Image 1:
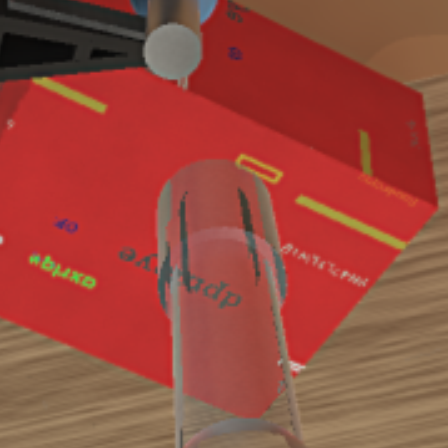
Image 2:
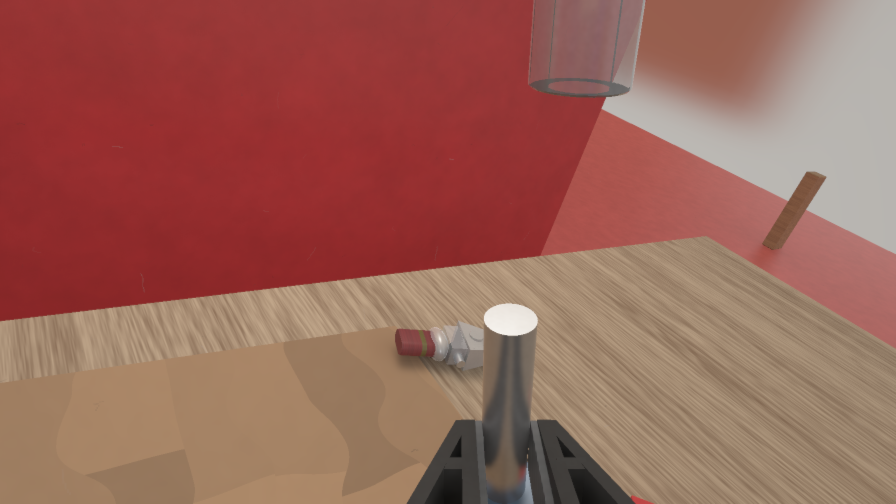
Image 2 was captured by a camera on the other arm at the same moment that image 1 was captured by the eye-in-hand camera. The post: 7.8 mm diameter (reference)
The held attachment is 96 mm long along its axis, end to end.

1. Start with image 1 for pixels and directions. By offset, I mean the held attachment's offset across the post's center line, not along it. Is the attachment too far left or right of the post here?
right
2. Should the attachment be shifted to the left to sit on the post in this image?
Yes
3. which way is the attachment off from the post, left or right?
right
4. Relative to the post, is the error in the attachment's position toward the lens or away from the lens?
Away from the lens
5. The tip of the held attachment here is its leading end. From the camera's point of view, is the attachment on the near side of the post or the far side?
The far side.
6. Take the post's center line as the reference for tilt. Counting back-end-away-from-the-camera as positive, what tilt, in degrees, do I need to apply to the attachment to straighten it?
-2 degrees
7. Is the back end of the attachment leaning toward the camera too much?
No
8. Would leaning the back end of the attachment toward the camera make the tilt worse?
No
